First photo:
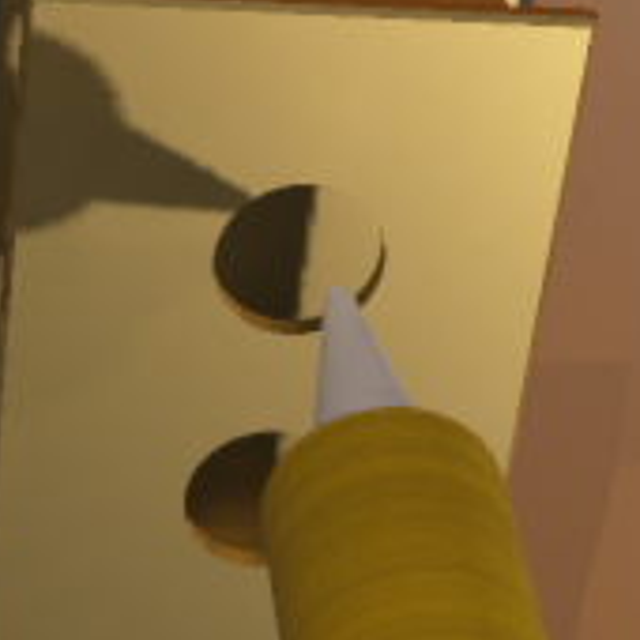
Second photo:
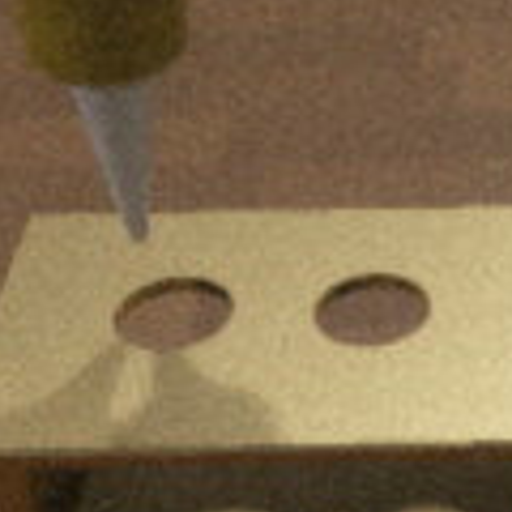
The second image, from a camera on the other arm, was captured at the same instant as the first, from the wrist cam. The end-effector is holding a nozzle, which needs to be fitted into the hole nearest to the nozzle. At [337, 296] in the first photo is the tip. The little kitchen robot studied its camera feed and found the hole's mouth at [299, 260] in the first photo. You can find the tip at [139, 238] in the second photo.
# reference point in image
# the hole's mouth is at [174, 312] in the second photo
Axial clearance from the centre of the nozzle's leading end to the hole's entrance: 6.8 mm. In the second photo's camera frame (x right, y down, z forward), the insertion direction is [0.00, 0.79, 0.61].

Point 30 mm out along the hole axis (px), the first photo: [381, 586]
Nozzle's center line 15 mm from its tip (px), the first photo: [374, 467]
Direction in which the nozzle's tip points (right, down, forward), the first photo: [-0.07, -0.61, 0.79]
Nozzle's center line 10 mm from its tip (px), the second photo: [122, 133]
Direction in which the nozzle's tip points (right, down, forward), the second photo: [-0.04, 0.79, 0.62]
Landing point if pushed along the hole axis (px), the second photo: [153, 306]
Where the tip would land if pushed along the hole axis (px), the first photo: [320, 232]

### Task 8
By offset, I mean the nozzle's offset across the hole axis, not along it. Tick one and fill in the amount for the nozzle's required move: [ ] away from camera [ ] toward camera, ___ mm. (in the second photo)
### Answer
Toward camera, 1 mm

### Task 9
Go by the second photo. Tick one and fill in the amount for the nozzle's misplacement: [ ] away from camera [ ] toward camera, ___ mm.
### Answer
Away from camera, 1 mm

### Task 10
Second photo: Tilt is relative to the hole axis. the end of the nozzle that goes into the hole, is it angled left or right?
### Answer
left

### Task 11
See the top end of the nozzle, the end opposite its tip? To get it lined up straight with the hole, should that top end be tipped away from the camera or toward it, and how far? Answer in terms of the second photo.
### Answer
Away from the camera, 1.5 degrees.

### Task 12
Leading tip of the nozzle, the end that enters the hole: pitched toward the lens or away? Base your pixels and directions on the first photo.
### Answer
Toward the lens

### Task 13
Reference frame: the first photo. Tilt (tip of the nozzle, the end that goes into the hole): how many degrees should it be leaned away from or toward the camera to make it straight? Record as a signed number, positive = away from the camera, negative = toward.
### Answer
2.2°
